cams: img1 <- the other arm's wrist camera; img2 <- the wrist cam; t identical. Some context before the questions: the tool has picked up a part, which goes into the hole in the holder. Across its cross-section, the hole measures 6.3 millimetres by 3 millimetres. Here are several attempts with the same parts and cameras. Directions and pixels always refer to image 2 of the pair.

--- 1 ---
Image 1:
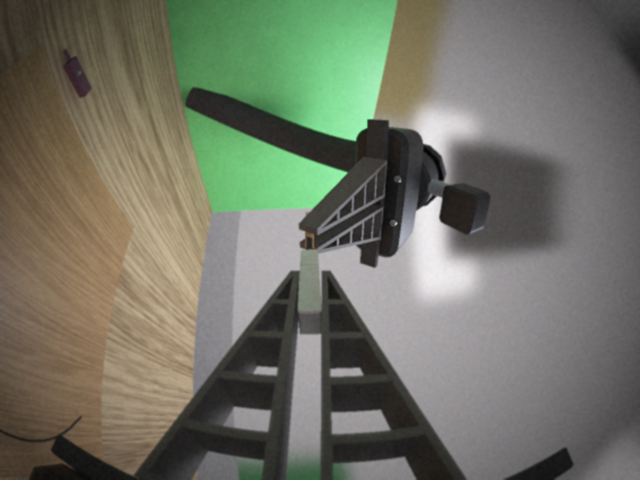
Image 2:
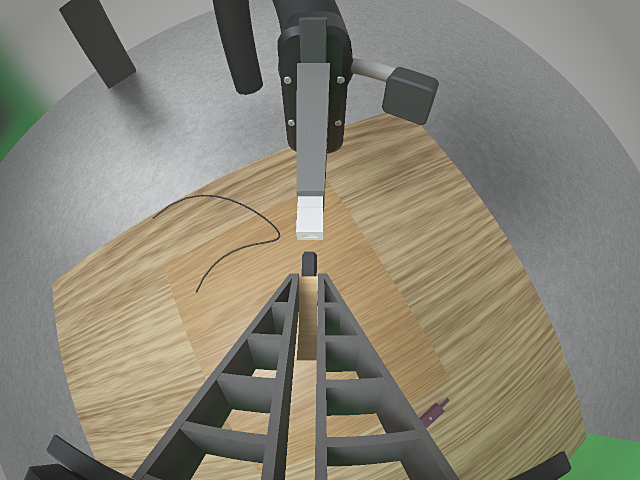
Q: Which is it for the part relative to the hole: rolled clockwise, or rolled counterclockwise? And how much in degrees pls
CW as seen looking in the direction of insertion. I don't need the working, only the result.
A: 0°

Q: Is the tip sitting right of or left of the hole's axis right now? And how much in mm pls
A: 0.0 mm

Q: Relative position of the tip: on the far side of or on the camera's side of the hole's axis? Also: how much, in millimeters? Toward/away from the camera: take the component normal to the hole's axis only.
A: 0.0 mm
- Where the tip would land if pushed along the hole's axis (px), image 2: (309, 236)

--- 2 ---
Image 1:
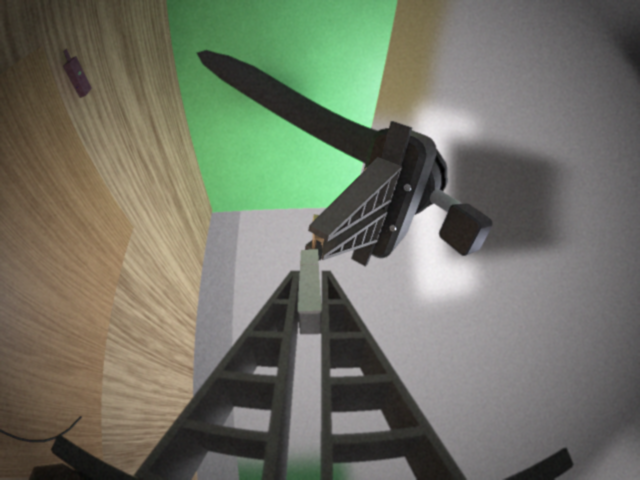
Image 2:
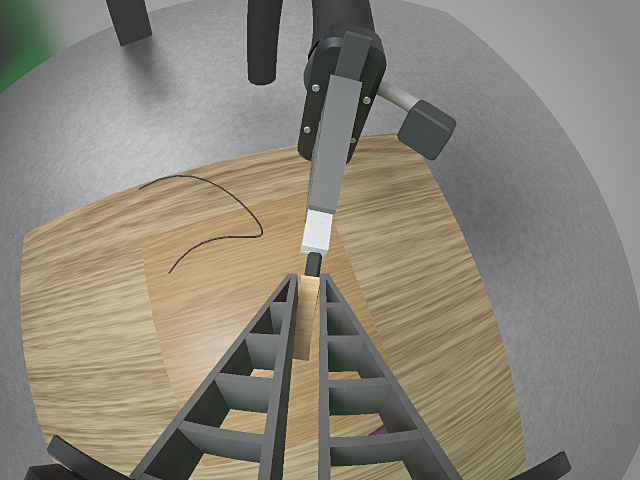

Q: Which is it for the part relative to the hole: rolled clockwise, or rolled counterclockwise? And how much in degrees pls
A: 10° counterclockwise

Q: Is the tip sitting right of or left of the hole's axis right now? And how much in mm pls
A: 0.6 mm right

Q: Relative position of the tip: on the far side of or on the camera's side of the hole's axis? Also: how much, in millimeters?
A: 4.0 mm to the camera's side
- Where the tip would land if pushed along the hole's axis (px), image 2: (316, 247)
